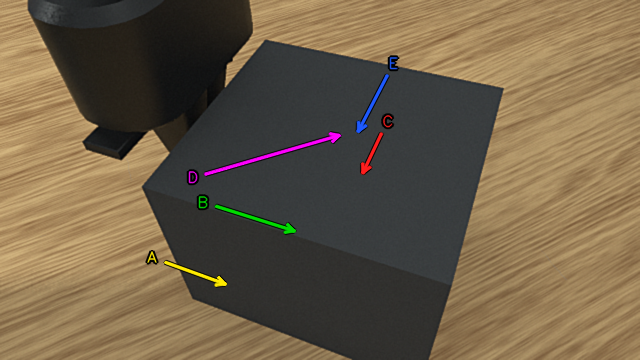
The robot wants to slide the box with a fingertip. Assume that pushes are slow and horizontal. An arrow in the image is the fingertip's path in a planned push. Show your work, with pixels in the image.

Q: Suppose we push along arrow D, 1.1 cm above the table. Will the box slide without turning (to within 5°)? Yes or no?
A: Center of mass: (337, 200)
Path: (205, 174) to (339, 135)
Looking along the push, its line passes 8.6 cm left of the center of mass.
Pushing on the left turns it clockwise.
Answer: No
